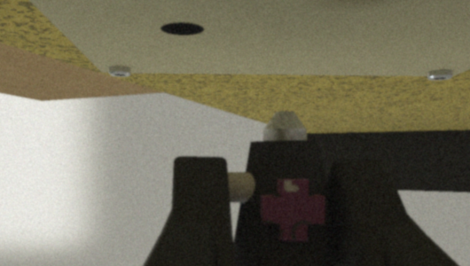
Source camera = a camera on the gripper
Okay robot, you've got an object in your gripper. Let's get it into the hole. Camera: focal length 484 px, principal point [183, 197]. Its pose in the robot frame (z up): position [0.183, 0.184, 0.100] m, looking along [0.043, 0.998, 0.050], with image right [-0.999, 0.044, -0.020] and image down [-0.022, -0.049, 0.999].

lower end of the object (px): [284, 112]
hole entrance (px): [182, 29]
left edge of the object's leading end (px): [275, 112]
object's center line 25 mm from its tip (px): [283, 256]
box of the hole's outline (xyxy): [160, 22, 204, 35]
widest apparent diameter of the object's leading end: 18 px
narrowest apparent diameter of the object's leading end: 2 px

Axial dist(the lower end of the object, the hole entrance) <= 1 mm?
no
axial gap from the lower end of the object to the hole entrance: 15 mm
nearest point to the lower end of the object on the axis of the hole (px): [180, 112]
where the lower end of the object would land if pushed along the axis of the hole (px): [287, 25]

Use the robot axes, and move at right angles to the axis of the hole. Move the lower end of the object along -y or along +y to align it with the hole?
+y

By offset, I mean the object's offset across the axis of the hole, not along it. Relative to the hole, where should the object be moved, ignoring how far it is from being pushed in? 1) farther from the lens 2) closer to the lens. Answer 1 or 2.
1

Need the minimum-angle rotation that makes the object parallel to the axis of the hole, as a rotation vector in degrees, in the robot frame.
[2, 1, 0]

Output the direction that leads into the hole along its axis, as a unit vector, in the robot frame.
[0.00, 0.00, -1.00]

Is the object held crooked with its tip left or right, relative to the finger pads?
left

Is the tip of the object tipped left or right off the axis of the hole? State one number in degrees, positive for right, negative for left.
-1.3

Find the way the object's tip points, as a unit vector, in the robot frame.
[0.03, -0.03, -1.00]
